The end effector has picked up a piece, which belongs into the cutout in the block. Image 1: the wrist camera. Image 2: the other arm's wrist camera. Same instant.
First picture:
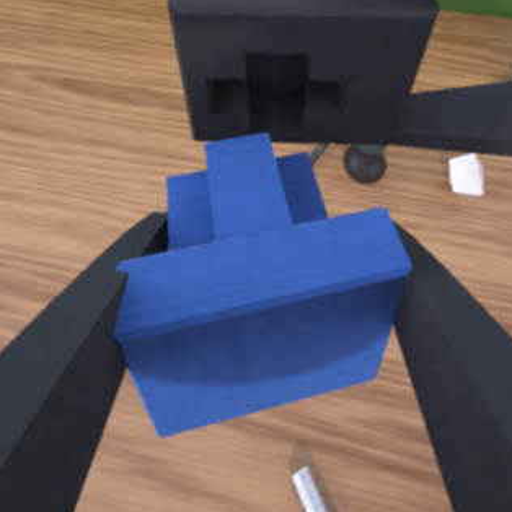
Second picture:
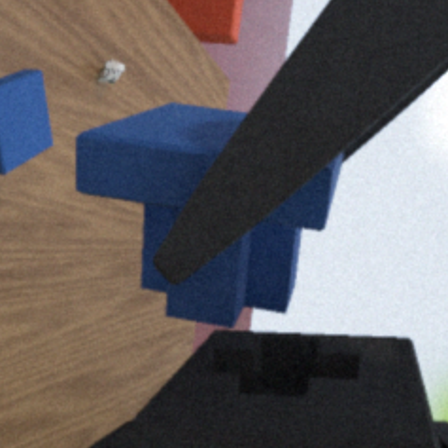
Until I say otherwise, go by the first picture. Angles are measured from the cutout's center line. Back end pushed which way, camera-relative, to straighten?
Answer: Away from the camera.
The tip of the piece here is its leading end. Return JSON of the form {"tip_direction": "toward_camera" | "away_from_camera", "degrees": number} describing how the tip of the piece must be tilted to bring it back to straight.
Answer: {"tip_direction": "toward_camera", "degrees": 9.0}
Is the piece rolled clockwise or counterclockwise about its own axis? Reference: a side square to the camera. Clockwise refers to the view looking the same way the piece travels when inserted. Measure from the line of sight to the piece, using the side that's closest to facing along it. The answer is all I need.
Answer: Clockwise
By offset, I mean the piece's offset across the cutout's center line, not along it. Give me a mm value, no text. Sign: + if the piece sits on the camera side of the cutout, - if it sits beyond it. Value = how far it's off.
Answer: -17
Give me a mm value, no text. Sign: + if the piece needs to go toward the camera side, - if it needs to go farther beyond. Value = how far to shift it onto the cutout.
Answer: 17
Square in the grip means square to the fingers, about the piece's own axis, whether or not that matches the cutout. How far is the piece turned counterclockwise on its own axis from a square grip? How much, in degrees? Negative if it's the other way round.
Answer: 1.0
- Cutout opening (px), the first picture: (276, 98)
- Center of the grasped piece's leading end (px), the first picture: (239, 182)
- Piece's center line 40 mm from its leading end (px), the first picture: (270, 353)
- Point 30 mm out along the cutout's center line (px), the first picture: (274, 209)
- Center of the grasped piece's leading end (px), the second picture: (221, 287)
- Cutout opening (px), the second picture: (280, 362)
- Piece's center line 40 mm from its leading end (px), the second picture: (233, 136)
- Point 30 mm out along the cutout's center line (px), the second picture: (279, 237)
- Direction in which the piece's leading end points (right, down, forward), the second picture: [-0.11, 0.96, 0.27]
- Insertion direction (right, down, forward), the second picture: [0.00, 1.00, 0.03]
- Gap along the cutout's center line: 0.016 m
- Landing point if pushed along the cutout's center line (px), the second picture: (221, 346)
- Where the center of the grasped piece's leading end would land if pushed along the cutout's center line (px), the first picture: (243, 132)
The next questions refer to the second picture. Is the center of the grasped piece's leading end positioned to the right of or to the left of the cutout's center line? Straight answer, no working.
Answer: Left
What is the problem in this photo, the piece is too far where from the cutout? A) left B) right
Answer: A
